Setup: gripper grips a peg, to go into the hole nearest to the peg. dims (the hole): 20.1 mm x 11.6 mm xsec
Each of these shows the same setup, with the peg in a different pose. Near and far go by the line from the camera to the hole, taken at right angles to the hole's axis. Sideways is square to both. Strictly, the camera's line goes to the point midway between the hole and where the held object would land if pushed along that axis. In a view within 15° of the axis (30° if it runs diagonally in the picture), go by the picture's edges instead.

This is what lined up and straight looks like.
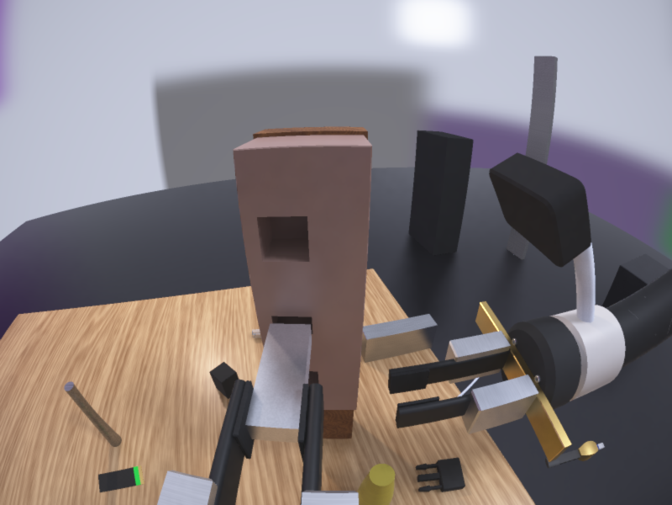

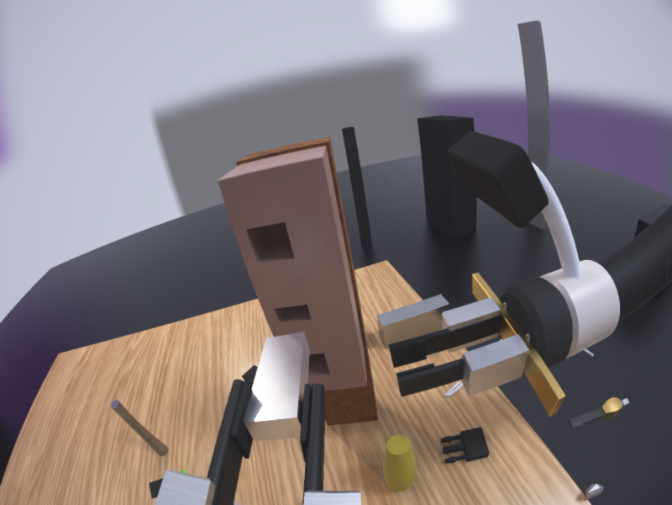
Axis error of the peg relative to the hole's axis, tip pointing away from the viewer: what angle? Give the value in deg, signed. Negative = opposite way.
11
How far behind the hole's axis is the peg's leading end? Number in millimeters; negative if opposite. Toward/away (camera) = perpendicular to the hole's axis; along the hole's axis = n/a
-6
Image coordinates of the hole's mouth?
(293,314)
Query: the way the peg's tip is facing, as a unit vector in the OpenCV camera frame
[-0.05, -0.31, 0.95]
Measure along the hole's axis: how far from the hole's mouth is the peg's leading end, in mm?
31 mm

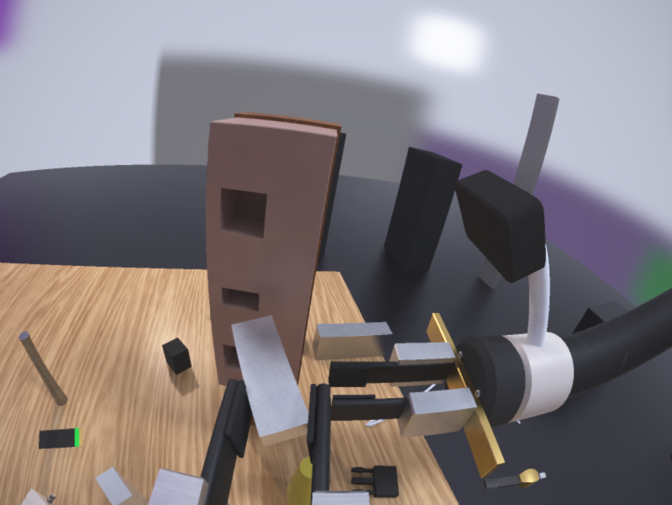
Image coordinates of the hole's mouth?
(240,299)
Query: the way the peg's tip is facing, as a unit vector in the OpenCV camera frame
[-0.39, -0.57, 0.73]
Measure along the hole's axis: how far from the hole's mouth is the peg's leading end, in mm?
16 mm

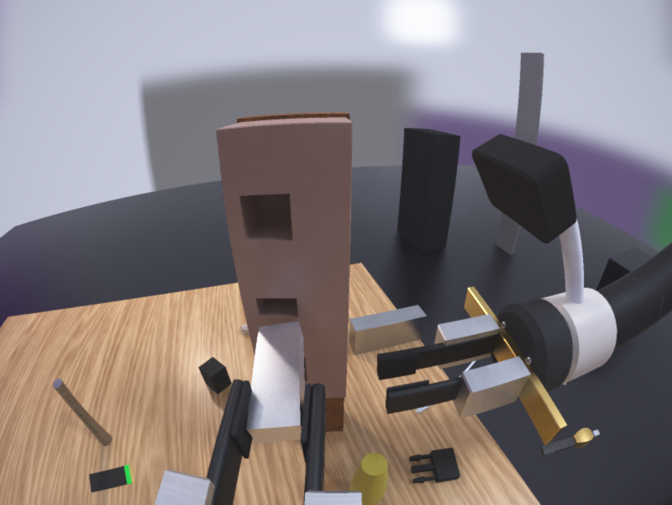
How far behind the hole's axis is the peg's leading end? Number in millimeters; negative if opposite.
8
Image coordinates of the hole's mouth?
(277,307)
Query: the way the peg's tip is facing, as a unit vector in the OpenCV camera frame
[-0.10, -0.49, 0.87]
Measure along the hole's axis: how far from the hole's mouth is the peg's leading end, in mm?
9 mm

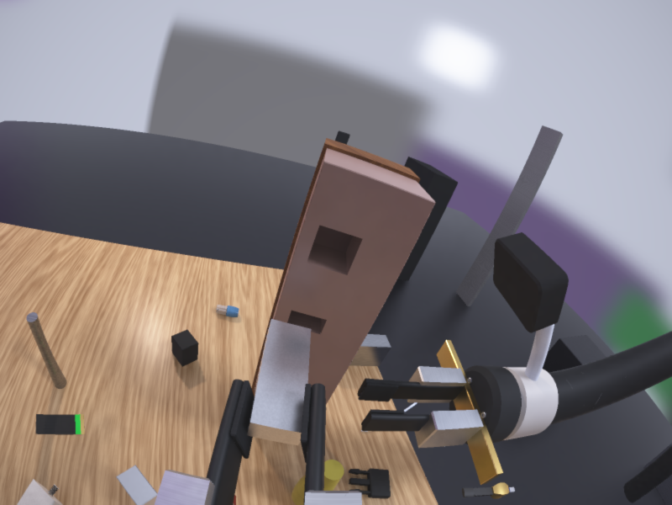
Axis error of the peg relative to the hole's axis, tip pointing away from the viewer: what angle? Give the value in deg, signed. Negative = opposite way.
0
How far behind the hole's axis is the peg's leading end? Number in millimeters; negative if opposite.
-8
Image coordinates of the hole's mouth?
(306,322)
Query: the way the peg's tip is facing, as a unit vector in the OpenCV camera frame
[-0.02, -0.49, 0.87]
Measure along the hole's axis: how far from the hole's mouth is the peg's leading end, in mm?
19 mm

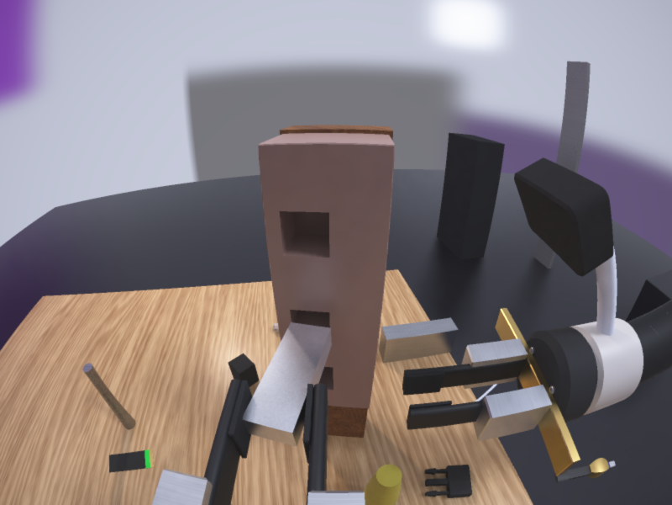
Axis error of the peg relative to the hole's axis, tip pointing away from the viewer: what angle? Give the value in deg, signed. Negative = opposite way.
-2
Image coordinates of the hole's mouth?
(310,319)
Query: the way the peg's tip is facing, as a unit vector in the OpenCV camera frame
[0.22, -0.48, 0.85]
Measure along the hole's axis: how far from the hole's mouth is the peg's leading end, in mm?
10 mm

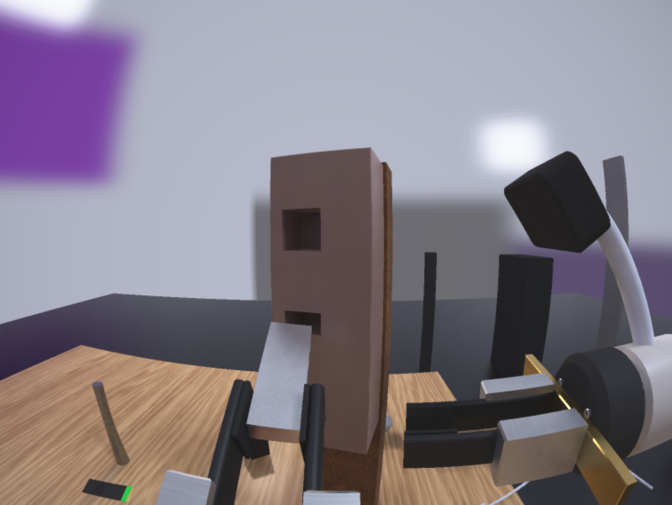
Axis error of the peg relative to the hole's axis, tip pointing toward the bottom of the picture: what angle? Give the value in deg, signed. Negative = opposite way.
-25
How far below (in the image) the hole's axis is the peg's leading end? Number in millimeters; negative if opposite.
3
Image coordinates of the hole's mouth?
(302,322)
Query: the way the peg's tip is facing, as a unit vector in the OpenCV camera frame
[0.00, -0.49, 0.87]
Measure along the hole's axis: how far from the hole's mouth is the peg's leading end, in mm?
9 mm

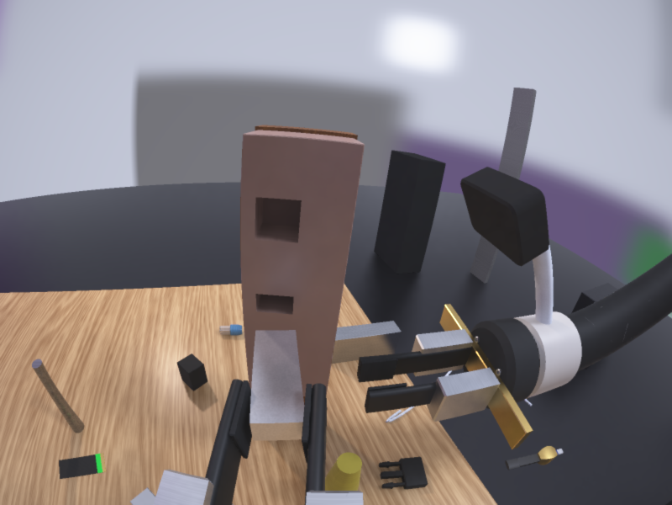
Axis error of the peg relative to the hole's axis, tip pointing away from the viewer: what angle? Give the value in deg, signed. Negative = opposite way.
5
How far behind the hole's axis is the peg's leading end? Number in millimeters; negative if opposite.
7
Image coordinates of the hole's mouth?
(274,304)
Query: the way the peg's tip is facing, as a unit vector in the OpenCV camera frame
[-0.17, -0.38, 0.91]
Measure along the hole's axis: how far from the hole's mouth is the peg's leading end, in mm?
19 mm
